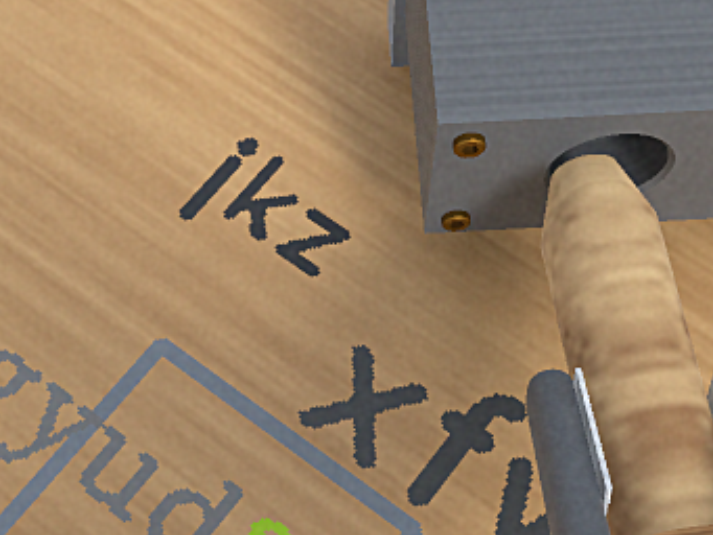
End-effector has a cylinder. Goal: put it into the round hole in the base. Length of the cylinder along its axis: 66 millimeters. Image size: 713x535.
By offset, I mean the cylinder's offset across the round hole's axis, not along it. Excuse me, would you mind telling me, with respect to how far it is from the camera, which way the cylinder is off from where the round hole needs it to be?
Too near the camera
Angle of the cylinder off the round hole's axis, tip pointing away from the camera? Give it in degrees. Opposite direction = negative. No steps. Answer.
1
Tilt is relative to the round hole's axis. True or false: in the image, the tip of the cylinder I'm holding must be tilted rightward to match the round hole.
True
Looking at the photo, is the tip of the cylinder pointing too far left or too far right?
It's pointing too far left.
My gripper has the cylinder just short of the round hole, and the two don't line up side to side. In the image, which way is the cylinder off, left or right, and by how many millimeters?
Left, 4.2 mm
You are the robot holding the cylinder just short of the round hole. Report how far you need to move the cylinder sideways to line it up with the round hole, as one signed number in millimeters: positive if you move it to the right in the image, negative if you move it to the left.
+4.2 mm
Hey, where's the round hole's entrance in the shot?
[608, 170]
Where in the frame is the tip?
[583, 174]
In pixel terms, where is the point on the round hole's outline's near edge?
[604, 139]
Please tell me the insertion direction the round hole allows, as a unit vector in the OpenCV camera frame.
[-0.05, -0.94, 0.33]
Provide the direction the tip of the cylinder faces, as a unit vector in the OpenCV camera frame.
[-0.12, -0.92, 0.37]
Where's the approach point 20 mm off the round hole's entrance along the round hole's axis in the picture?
[624, 273]
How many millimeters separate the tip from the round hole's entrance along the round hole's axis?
1.7 mm
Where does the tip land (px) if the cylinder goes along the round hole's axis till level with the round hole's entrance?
[582, 165]
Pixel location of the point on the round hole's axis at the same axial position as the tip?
[610, 179]
